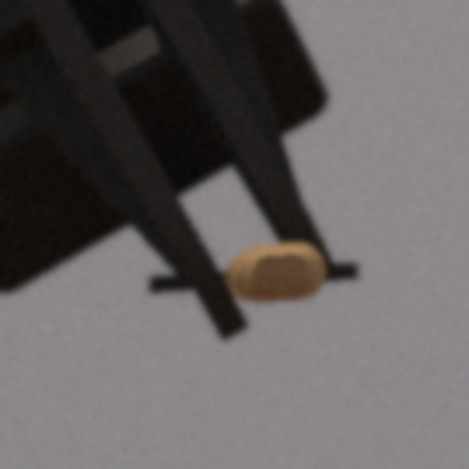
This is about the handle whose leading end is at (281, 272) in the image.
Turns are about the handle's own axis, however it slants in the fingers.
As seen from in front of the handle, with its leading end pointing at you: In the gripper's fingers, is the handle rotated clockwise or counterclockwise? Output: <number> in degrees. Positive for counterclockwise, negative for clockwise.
-26.2
